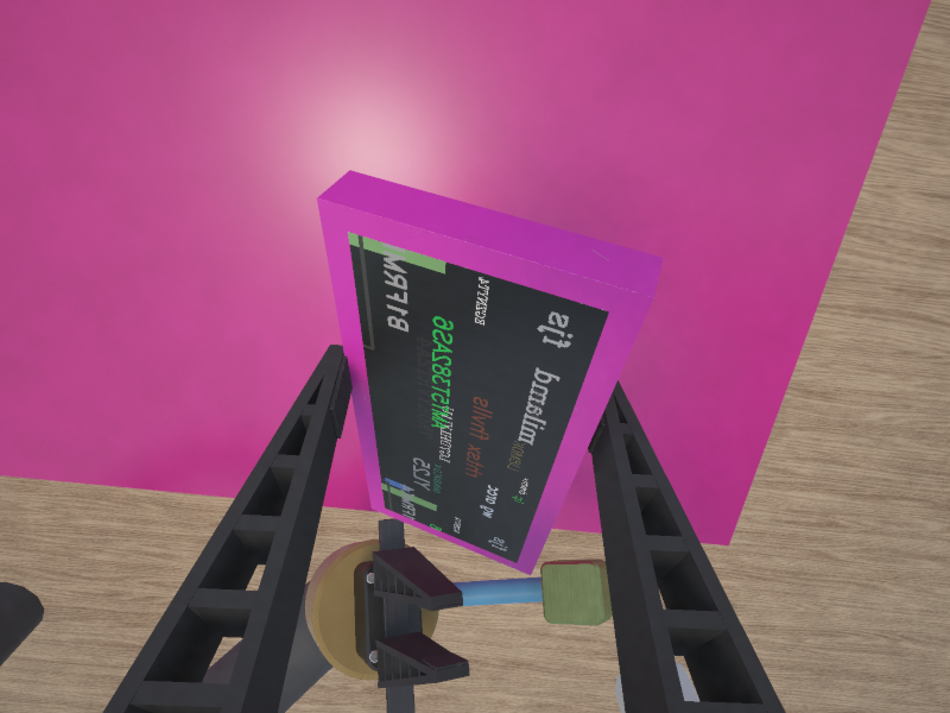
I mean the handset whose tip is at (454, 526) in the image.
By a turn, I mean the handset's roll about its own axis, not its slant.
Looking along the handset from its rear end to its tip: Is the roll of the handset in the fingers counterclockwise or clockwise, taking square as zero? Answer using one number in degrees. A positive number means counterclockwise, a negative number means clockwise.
-20
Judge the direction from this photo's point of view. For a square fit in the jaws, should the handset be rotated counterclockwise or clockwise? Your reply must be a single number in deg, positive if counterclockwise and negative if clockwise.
20
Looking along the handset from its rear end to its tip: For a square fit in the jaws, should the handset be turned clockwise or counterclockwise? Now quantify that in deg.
20° counterclockwise
